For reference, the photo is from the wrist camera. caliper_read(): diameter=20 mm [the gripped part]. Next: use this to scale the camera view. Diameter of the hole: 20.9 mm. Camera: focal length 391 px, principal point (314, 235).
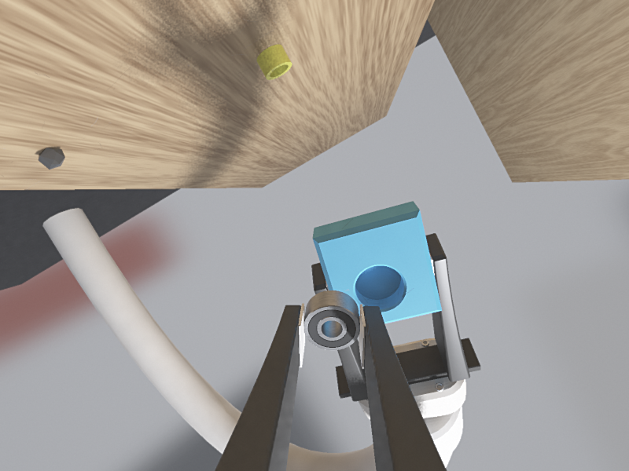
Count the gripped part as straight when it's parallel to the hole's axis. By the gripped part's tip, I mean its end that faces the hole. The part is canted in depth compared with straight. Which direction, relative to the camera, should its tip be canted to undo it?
Away from the camera

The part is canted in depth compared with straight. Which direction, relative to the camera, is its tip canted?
Toward the camera

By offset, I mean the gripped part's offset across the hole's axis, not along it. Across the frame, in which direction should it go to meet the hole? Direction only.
right

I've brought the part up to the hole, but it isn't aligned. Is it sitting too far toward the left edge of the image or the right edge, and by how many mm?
The left edge, 19.8 mm

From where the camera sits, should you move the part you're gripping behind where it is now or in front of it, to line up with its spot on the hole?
Behind
